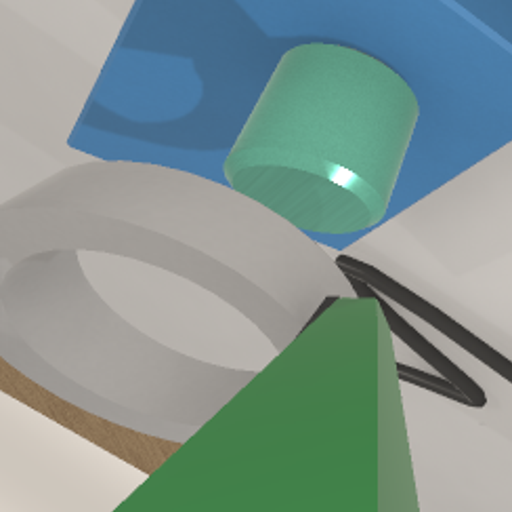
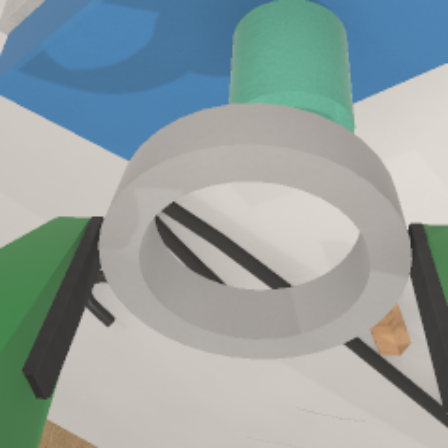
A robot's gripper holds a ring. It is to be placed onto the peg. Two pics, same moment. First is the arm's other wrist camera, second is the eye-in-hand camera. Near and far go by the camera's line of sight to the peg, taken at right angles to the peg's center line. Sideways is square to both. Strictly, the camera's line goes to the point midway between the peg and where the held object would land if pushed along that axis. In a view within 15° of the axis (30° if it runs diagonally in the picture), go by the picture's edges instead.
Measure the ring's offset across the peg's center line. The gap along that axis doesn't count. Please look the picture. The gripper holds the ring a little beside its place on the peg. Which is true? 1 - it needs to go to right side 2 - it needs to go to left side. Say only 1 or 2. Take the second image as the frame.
1

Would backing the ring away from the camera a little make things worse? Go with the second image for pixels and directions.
No

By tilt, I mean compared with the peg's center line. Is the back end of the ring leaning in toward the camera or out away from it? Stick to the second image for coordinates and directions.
toward

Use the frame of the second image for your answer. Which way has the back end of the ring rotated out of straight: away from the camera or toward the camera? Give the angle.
Toward the camera, 22°

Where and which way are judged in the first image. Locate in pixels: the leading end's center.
(208, 295)

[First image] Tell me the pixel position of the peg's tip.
(304, 202)

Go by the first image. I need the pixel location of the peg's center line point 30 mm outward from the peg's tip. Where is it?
(219, 396)

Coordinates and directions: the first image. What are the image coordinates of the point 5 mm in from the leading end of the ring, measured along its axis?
(181, 322)

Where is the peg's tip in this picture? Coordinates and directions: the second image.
(290, 140)

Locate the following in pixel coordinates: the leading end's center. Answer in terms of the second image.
(257, 222)

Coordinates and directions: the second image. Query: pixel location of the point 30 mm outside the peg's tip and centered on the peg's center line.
(292, 312)

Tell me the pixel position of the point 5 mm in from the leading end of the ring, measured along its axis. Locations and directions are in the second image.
(255, 246)

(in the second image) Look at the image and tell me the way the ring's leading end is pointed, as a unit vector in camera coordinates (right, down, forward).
[0.04, -0.59, 0.81]

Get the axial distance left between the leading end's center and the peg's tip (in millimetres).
17

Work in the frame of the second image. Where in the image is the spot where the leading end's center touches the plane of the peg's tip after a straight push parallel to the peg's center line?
(260, 130)

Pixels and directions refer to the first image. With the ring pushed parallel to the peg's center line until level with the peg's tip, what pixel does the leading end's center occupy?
(259, 191)
